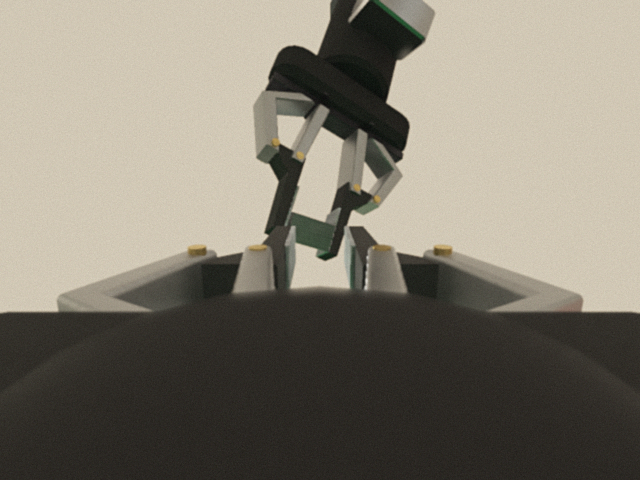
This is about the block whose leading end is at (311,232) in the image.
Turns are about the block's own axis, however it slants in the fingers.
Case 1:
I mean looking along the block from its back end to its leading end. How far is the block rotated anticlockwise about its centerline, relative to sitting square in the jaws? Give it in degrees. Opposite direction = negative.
-8
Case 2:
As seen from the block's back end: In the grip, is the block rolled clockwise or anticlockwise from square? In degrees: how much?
clockwise, 8°
